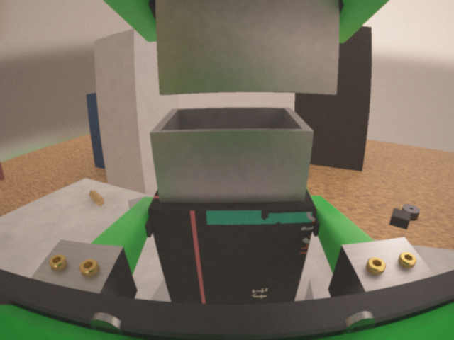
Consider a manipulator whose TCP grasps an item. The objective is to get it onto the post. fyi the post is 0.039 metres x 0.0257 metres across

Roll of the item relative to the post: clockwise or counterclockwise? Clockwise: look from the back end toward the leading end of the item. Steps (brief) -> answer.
Across its leading end, its midline runs from (169, 88) to (314, 87)
Matched to the post, that would run from (170, 88) to (316, 88)
So it's rolled about 5° counterclockwise
Answer: counterclockwise
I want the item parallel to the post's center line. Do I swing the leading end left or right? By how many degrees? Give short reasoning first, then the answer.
Leading end at (244, 86)
20 mm back along its center line: (243, 17)
If it were straight, that would be at (243, 17)
The difference has a component of 0.1 px right
At about 3.61 px/mm, that's 0.1 / 3.61 = 0.0 mm
Its back end leans asin(0.0 / 20) = 0° that way
Answer: 0 degrees
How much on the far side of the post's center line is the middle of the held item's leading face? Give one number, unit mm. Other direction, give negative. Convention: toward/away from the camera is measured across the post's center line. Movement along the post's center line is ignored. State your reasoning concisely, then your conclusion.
Leading end at (244, 86), post at (231, 116)
Gap along the axis ≈ 7.9 mm
Pushed straight on, it lands at (244, 112)
Its miss has a component of 4.4 px away from the camera
Scale that way ≈ 0.84 px/mm
Offset = 4.4 / 0.84 = 5.2 mm
Answer: 5.2
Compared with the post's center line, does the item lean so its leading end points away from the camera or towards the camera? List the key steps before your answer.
If it were straight, the item would be seen about 82° from end-on
It's seen about 84° from end-on
Its back end leans 84 - 82 = 2° away from the camera, so its leading end points towards the camera
Answer: towards
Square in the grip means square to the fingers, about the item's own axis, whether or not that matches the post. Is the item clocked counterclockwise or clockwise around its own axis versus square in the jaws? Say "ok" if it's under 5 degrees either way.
counterclockwise
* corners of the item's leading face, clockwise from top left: (159, 95), (175, 84), (298, 82), (336, 94)
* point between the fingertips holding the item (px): (246, 32)
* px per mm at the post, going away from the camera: 0.9
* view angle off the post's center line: 76 degrees
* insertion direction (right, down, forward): [0.02, 0.90, 0.44]
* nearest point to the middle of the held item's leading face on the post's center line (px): (231, 88)
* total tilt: 2 degrees
